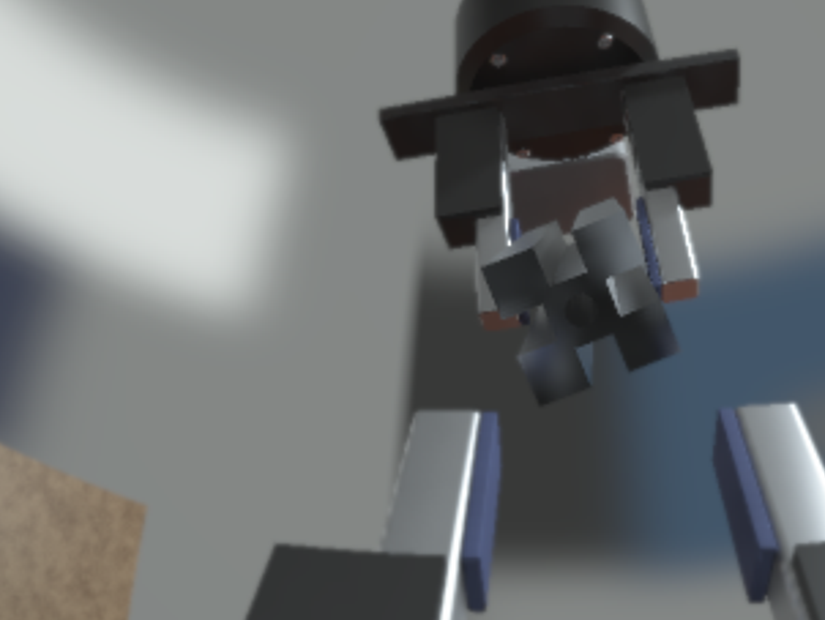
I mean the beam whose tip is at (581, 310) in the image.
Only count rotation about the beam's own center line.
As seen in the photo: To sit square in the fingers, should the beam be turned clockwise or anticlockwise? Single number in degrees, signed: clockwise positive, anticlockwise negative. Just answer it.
+12.7

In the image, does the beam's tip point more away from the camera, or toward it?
toward
